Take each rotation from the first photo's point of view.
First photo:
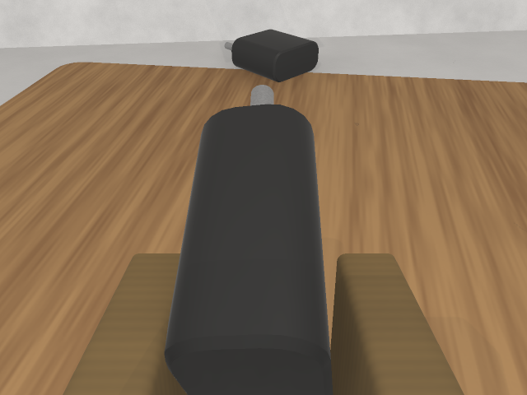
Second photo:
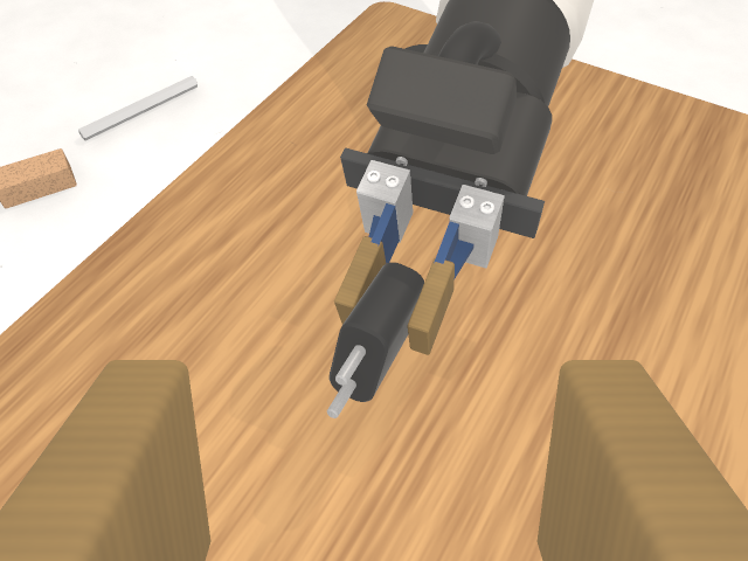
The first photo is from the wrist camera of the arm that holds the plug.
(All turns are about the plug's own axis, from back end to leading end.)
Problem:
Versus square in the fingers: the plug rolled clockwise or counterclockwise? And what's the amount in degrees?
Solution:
counterclockwise, 7.6°
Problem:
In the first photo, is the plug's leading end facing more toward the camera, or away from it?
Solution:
away
